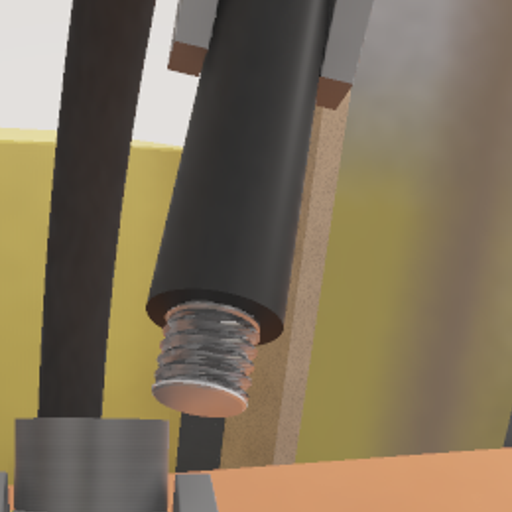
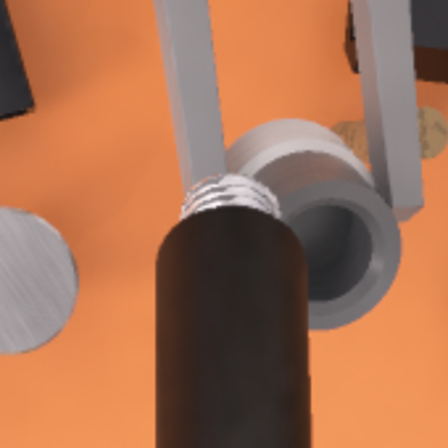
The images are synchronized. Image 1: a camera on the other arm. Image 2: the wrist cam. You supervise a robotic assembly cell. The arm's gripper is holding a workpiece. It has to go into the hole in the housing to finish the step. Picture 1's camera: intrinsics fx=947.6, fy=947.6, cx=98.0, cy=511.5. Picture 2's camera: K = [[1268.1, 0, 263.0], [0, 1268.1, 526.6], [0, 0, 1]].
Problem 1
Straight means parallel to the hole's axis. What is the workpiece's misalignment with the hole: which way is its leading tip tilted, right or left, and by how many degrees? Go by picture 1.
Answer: Left, 10 degrees

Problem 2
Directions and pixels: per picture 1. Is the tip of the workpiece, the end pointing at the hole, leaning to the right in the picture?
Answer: No

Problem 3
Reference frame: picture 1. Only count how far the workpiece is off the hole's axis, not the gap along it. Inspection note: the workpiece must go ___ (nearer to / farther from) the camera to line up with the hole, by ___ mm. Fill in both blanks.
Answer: Farther from, 8.7 mm

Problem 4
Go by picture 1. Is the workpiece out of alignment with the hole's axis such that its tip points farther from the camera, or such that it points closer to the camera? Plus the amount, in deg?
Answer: Closer, 15°
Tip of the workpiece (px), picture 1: [198, 402]
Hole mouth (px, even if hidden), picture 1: [91, 420]
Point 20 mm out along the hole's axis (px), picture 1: [93, 301]
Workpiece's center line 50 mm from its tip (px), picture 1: [250, 124]
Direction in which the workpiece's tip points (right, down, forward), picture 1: [-0.20, 0.96, -0.18]
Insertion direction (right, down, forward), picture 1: [-0.01, 1.00, 0.07]
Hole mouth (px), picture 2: [326, 258]
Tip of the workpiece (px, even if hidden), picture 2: [230, 214]
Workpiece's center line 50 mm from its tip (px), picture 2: [234, 436]
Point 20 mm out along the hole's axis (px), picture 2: [361, 308]
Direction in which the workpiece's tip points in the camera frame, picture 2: [-0.03, -0.75, 0.67]
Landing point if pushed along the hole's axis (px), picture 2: [226, 207]
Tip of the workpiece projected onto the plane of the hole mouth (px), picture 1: [197, 419]

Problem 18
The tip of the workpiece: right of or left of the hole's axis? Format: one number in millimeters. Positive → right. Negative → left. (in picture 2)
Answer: -16.7

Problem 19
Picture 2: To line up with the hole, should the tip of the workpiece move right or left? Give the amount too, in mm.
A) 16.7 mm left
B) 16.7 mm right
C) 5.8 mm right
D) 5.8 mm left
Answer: B

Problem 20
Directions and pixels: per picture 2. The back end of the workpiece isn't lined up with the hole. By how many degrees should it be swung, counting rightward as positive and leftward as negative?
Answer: +11°

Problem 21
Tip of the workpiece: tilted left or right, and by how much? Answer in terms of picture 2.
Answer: Right by 11°

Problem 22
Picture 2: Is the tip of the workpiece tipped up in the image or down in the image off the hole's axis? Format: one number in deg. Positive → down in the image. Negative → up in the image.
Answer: -14
